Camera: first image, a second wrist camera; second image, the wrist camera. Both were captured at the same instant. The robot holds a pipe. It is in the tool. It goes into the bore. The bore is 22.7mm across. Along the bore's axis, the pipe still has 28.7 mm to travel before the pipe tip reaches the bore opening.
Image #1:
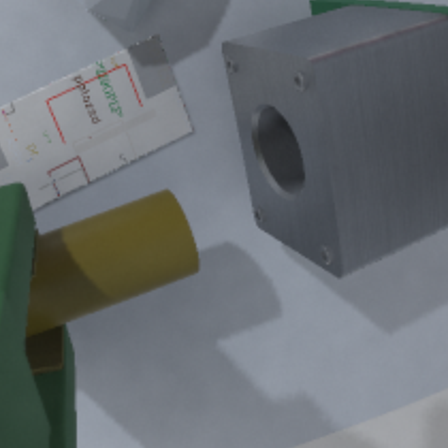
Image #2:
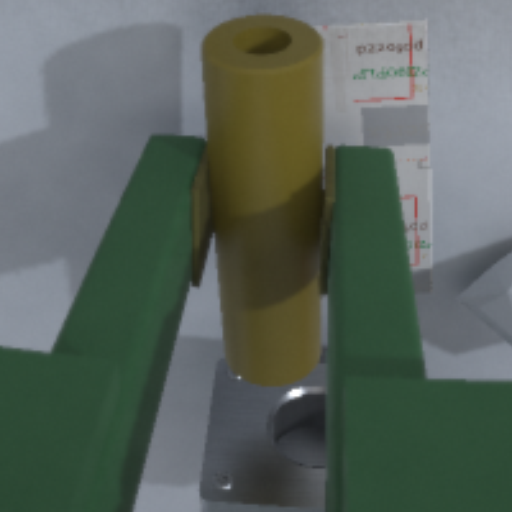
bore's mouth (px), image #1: [276, 152]
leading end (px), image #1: [181, 231]
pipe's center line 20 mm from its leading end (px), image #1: [104, 260]
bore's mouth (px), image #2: [317, 426]
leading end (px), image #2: [272, 350]
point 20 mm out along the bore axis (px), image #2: [320, 379]
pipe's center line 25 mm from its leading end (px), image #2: [269, 270]
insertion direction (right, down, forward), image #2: [-0.06, 0.84, 0.54]
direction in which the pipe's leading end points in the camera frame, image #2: [-0.02, 0.88, 0.48]
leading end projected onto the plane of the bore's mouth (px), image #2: [271, 419]
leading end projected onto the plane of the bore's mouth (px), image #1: [281, 193]

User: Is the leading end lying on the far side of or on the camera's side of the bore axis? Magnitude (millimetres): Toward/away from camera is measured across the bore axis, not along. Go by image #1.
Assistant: 6 mm to the far side

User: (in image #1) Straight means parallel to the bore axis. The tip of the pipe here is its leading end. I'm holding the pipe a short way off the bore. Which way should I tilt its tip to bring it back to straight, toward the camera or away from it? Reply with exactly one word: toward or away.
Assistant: away

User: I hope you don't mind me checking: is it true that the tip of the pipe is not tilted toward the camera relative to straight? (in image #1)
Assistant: No

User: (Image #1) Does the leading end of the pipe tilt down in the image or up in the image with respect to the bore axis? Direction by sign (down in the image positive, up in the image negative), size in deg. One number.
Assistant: -1

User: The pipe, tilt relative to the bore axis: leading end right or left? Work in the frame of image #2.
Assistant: right

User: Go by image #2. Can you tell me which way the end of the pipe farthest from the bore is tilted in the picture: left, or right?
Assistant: Left
